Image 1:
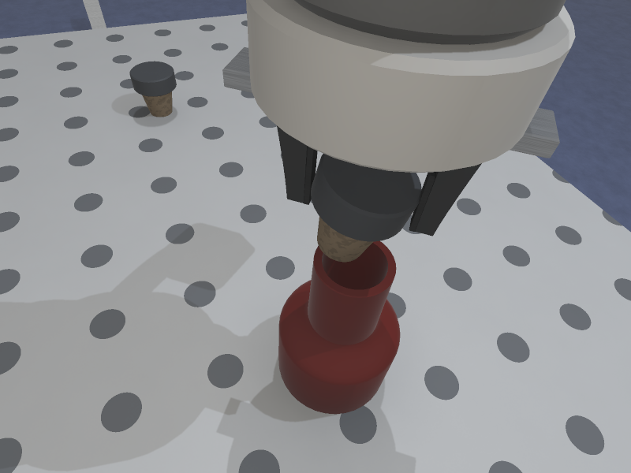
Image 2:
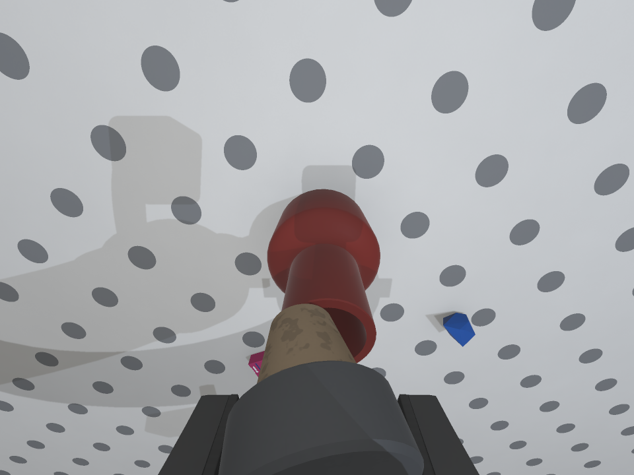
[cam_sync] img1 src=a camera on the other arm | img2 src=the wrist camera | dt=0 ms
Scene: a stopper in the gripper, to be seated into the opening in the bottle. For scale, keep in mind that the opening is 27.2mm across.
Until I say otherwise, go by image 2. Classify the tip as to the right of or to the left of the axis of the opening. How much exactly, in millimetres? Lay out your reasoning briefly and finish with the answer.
Tip at (301, 328), opening at (326, 338)
Gap along the axis ≈ 1.8 mm
Pushed straight in, it lands at (302, 323)
Its miss has a component of 24.8 px to the left
Scale that way ≈ 2.98 px/mm
Offset = 24.8 / 2.98 = 8.3 mm
Answer: left, 8.3 mm

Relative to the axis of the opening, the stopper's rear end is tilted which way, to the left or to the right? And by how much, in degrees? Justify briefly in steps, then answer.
Tip at (301, 328)
30 mm back along its center line: (316, 436)
If it were straight, that would be at (292, 437)
The difference has a component of 24.2 px to the right
At about 4.8 px/mm, that's 24.2 / 4.8 = 5.0 mm
Its rear end leans asin(5.0 / 30) = 10° that way, so its tip points to the left
Answer: right, 10°

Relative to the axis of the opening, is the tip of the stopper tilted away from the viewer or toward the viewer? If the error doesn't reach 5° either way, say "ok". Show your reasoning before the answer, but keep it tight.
If it were straight, the stopper would be seen about 45° from end-on
It's seen about 47° from end-on
Its rear end leans 47 - 45 = 2° away from the viewer, so its tip points toward the viewer
Answer: ok

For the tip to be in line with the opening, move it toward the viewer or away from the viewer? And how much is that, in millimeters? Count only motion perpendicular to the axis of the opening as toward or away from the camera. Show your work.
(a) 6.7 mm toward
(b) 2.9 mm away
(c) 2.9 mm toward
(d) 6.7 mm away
Image 2: tip at (301, 328), opening at (326, 338)
Image 1: tip at (340, 241), opening at (355, 261)
Let g be the gap along the axis, d the offset away from image 2's camera, and s the offset to the right in image 2
s ≈ -8.3 mm
In image 2 it looks -3.5 mm out along the axis: 0.74 g + 0.67 d + 0.04 s = -3.5
In image 1 it looks 6.7 mm out along the axis: 0.62 g - 0.78 d - 0.04 s = 6.7
Solving: g = 1.8 mm, d = -6.7 mm
Answer: d

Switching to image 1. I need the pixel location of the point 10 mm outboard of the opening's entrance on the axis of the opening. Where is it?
(358, 246)

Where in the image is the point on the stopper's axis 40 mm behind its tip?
(372, 174)

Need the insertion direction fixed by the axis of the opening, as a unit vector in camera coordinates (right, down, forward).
[-0.07, 0.65, 0.75]

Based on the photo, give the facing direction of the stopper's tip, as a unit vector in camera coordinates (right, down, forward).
[-0.23, 0.59, 0.78]

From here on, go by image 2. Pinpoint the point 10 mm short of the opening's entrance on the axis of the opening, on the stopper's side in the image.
(327, 365)

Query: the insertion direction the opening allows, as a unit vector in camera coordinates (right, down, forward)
[0.00, -0.43, 0.90]

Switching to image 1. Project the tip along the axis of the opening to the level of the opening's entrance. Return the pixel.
(339, 244)
